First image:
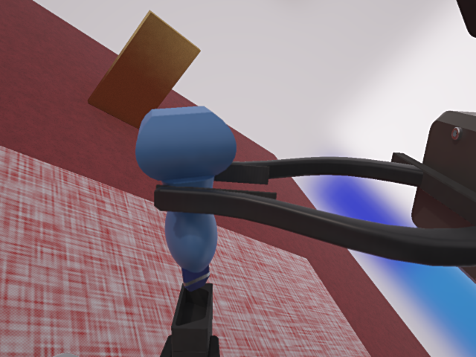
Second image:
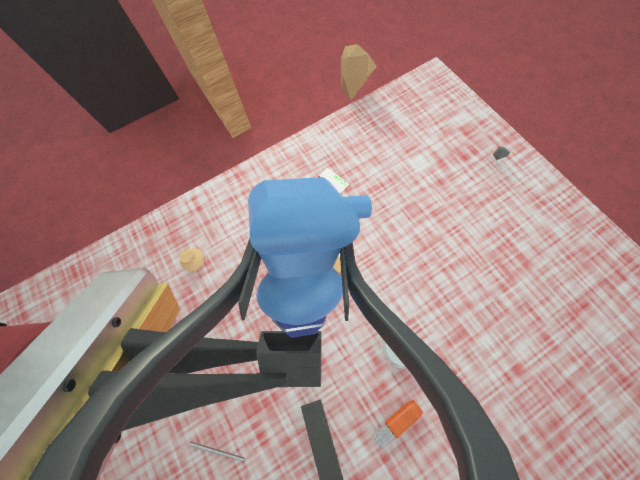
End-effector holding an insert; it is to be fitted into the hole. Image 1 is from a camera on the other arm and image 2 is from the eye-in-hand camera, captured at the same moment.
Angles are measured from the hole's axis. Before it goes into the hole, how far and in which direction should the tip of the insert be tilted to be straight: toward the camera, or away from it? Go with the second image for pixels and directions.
4° away from the camera
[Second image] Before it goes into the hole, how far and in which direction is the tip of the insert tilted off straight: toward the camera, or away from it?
4° toward the camera
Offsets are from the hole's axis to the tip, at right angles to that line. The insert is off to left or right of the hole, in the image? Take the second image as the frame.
Right
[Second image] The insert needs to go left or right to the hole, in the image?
Left
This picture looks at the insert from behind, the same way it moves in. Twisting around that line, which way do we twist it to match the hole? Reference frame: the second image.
Clockwise.
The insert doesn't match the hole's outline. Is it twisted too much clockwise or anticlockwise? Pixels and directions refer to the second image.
anticlockwise
